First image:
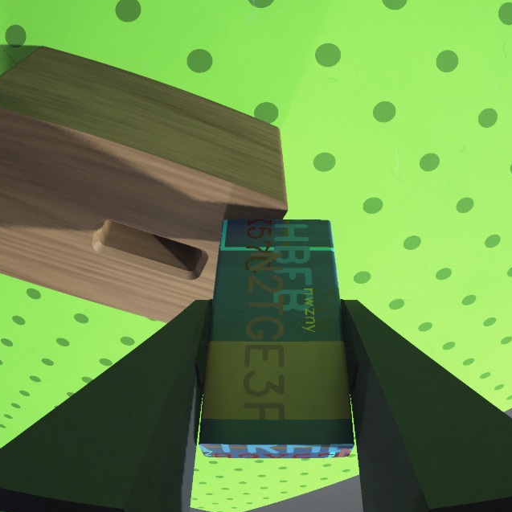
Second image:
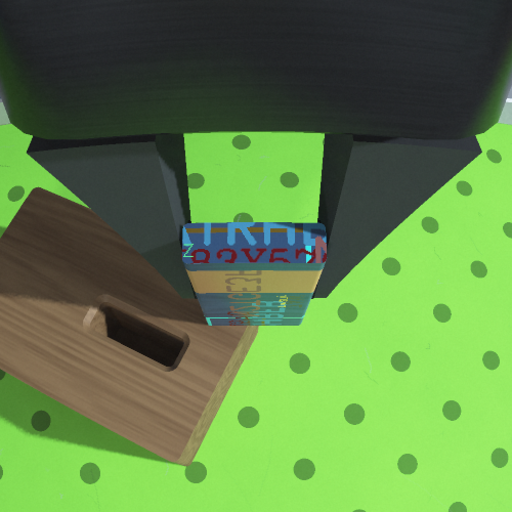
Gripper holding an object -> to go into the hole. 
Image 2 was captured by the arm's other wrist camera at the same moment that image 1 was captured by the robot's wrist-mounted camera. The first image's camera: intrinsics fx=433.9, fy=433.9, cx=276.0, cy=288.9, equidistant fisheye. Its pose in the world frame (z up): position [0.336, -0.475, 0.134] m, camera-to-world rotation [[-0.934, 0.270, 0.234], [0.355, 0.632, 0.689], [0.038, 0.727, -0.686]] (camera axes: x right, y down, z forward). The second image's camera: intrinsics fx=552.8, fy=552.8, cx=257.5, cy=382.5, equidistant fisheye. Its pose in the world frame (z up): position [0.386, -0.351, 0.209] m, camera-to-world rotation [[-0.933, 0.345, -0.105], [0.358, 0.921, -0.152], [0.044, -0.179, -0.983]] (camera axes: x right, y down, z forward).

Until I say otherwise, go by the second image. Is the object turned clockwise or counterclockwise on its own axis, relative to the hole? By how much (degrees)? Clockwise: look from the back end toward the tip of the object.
counterclockwise, 26.5°
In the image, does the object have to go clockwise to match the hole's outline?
Yes.
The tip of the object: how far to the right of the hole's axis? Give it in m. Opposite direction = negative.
0.039
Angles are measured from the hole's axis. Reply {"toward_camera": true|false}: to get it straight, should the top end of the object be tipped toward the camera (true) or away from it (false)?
{"toward_camera": false}
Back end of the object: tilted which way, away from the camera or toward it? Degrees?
Toward the camera, 3.6°
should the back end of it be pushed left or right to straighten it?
right
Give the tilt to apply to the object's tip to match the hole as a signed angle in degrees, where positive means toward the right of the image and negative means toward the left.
-3.2°
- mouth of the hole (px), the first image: [149, 250]
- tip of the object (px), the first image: [276, 231]
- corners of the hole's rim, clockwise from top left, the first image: [103, 222], [203, 254], [192, 277], [96, 247]
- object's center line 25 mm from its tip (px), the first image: [276, 300]
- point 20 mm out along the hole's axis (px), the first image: [137, 299]
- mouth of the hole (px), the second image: [135, 331]
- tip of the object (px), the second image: [254, 311]
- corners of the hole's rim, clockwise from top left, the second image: [102, 298], [185, 338], [170, 367], [86, 325]
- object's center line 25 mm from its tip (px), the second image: [254, 290]
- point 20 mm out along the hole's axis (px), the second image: [123, 313]
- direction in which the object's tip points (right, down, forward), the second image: [-0.01, 0.11, 0.99]
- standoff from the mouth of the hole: 0.001 m
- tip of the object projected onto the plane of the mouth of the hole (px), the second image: [254, 312]
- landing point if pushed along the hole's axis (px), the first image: [276, 229]
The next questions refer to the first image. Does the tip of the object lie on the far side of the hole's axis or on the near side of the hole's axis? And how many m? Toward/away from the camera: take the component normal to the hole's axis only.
near side, 0.014 m
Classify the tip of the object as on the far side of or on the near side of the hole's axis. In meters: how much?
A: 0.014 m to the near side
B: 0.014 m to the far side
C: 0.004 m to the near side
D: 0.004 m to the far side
A
